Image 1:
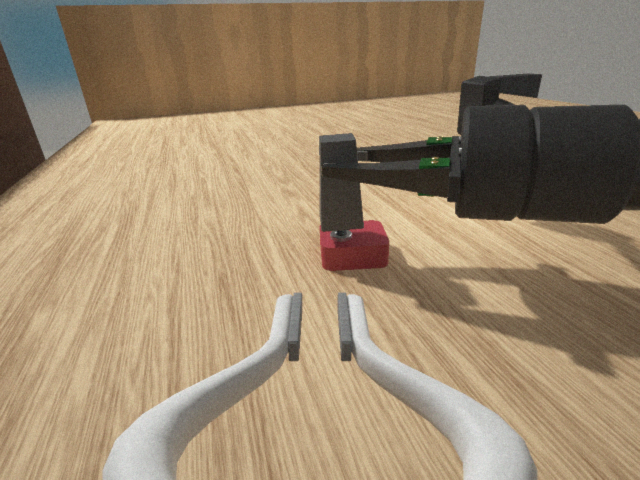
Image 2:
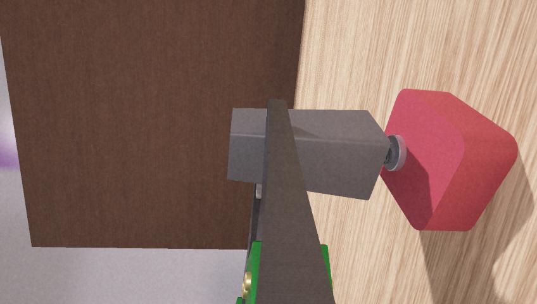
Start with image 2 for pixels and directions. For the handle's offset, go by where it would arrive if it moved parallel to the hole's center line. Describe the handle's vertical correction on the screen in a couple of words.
Move it up
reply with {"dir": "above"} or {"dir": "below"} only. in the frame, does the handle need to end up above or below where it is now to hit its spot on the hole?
{"dir": "above"}
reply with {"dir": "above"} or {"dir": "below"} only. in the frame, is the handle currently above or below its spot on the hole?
{"dir": "below"}
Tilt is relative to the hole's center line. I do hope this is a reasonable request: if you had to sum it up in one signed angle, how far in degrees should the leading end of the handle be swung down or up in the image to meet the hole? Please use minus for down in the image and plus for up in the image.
+2°
